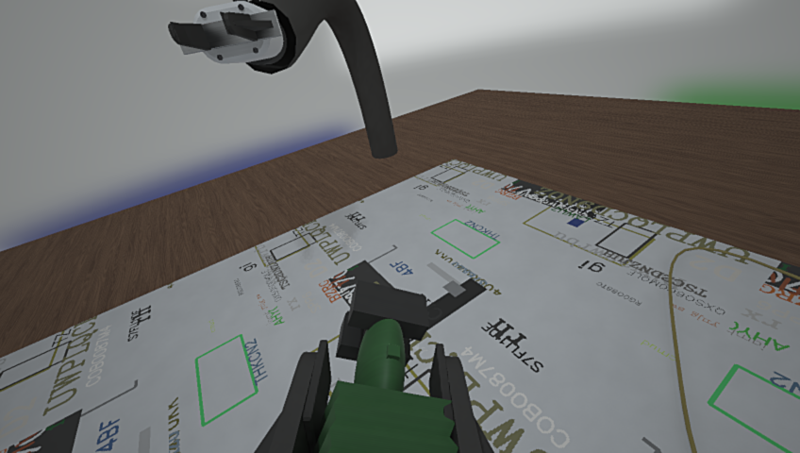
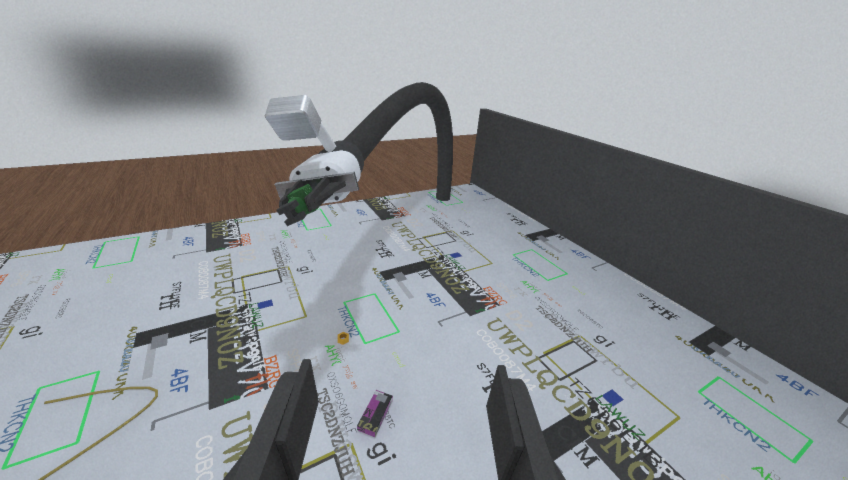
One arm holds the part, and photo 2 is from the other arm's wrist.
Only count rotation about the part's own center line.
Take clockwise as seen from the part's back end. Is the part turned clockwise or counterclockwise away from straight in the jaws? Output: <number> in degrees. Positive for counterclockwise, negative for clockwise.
-15
